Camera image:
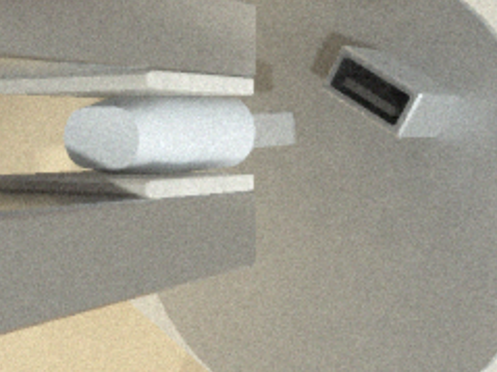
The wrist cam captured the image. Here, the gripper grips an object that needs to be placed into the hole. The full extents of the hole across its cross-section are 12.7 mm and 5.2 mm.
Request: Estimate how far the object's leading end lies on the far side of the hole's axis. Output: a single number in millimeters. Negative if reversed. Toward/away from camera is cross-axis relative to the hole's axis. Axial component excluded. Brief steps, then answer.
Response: Tip at [257, 127], hole at [369, 90]
Gap along the axis ≈ 18.3 mm
Pushed straight in, it lands at [320, 128]
Its miss has a component of 47.4 px farther from the camera
Scale that way ≈ 5.83 px/mm
Offset = 47.4 / 5.83 = 8.1 mm
=> 8.1

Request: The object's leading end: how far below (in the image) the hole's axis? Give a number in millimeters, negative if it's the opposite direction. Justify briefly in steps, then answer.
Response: Tip at [257, 127], hole at [369, 90]
Gap along the axis ≈ 18.3 mm
Pushed straight in, it lands at [320, 128]
Its miss has a component of 39.3 px down in the image
Scale that way ≈ 6.54 px/mm
Offset = 39.3 / 6.54 = 6.0 mm
=> 6.0

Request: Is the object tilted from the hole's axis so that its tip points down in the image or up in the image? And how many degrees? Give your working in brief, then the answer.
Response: Tip at [257, 127]
30 mm back along its center line: [122, 136]
If it were straight, that would be at [117, 127]
The difference has a component of 9.3 px down in the image
At about 8.67 px/mm, that's 9.3 / 8.67 = 1.1 mm
Its back end leans asin(1.1 / 30) = 2° that way, so its tip points up in the image
=> 2° up

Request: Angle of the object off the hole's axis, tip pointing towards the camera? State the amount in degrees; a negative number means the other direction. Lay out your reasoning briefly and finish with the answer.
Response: If it were straight, the object would be seen about 32° from end-on
It's seen about 31° from end-on
Its back end leans 32 - 31 = 1° closer to the camera, so its tip points farther from the camera
=> -1

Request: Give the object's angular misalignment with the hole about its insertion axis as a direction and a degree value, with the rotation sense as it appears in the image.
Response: anticlockwise 31 deg
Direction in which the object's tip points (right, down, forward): [0.53, -0.04, 0.85]
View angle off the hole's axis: 26°
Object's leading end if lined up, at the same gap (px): [309, 86]
